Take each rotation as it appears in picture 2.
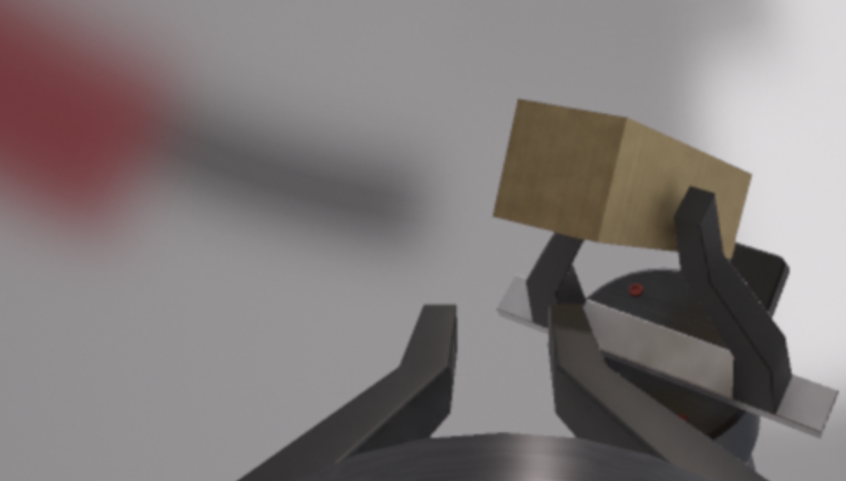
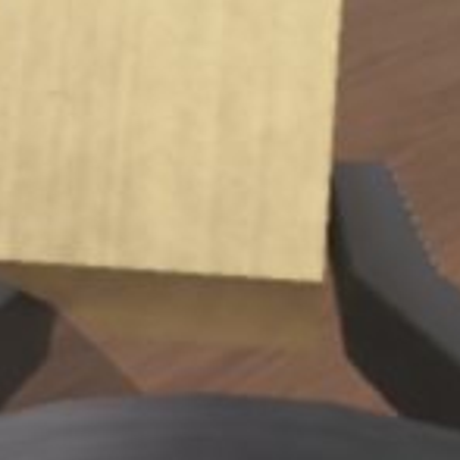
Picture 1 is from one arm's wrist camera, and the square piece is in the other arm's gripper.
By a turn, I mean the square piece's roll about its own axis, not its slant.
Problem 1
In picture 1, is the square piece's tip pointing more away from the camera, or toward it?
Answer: toward
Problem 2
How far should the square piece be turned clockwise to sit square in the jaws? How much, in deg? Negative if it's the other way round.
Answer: -4.3
